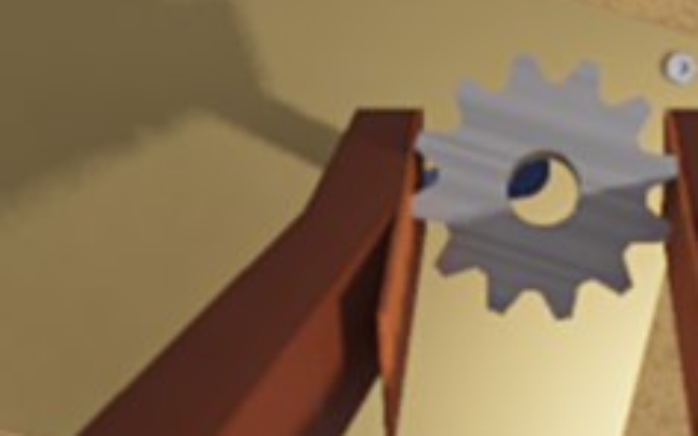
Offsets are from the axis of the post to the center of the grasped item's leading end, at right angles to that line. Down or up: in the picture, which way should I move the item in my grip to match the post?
up

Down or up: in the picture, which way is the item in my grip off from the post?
down

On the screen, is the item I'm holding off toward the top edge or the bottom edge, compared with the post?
bottom

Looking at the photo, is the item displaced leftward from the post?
No

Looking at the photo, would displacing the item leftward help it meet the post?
Yes

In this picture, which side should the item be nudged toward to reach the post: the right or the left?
It should be nudged toward the left.

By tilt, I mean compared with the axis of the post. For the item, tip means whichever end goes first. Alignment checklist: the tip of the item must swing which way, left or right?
left

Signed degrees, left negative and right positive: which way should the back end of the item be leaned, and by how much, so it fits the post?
+13.1°
